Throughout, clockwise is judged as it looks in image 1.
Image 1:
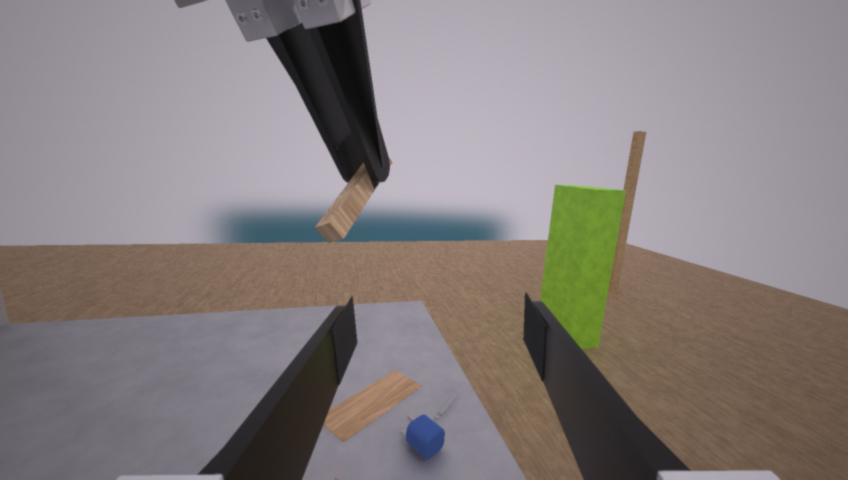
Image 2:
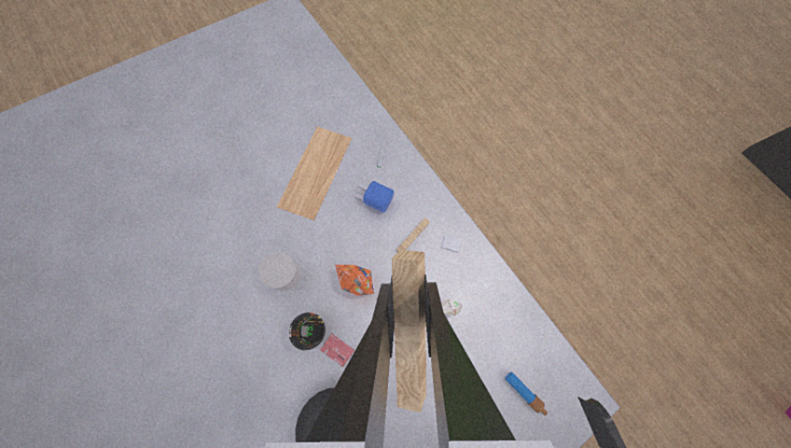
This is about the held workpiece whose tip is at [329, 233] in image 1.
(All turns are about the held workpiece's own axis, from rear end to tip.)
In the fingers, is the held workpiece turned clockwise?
No
